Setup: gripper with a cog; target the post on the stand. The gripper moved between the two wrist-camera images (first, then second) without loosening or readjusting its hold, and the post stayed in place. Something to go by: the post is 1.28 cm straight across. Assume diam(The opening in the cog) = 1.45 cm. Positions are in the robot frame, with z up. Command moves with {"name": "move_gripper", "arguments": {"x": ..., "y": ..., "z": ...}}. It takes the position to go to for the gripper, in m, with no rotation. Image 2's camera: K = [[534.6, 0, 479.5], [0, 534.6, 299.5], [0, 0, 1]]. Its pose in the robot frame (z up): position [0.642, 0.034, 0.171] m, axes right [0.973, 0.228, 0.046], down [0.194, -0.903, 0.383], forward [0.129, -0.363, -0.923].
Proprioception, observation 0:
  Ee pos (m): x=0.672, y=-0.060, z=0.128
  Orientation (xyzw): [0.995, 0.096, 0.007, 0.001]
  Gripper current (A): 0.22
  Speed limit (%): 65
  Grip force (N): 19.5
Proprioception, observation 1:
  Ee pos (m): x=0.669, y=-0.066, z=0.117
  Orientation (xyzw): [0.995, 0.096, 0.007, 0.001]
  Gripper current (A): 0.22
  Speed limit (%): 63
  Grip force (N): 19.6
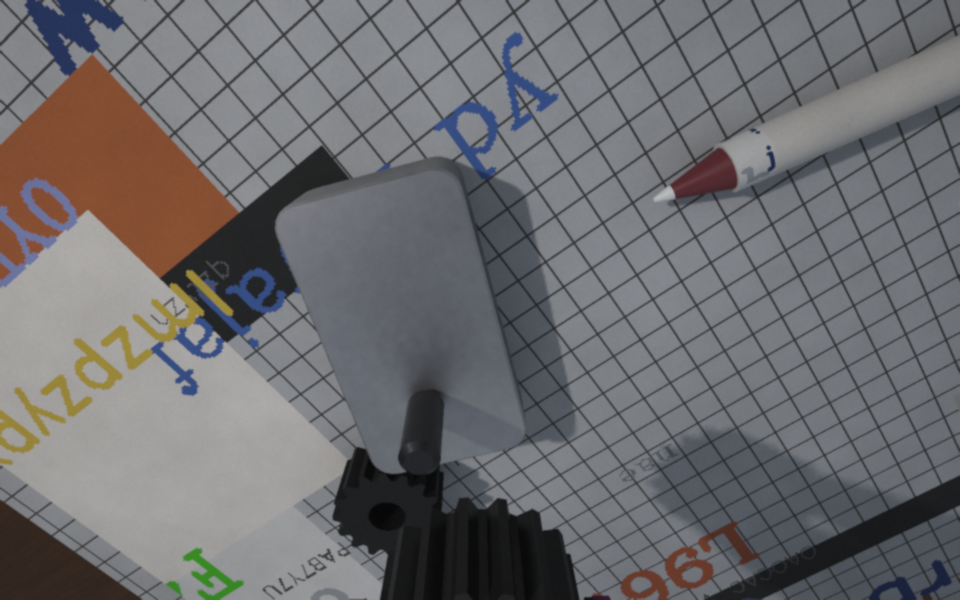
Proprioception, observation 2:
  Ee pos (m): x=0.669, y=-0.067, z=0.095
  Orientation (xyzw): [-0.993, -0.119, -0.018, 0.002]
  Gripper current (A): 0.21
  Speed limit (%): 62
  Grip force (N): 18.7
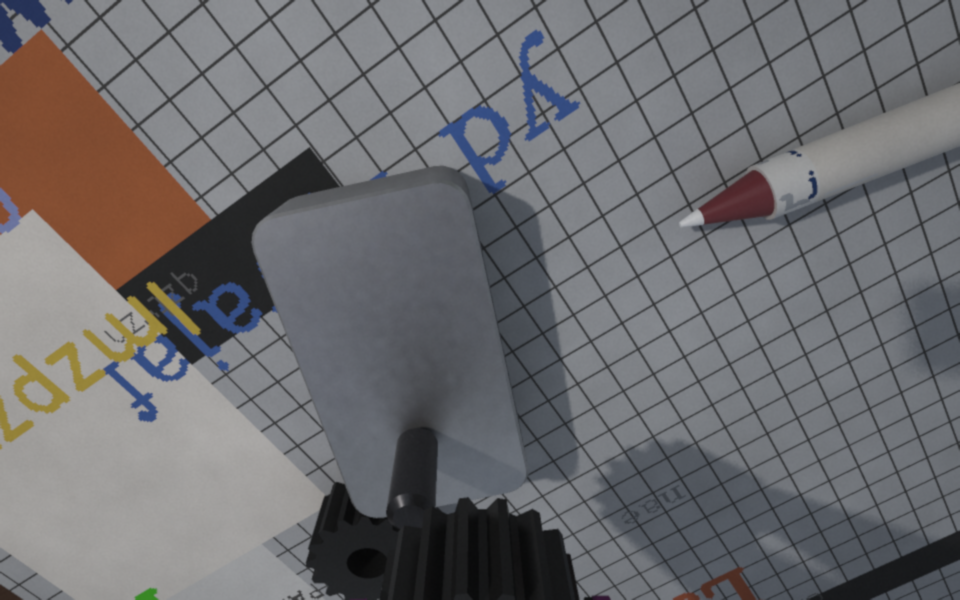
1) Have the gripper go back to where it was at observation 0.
{"name": "move_gripper", "arguments": {"x": 0.672, "y": -0.060, "z": 0.128}}

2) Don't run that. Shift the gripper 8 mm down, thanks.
{"name": "move_gripper", "arguments": {"x": 0.669, "y": -0.067, "z": 0.087}}
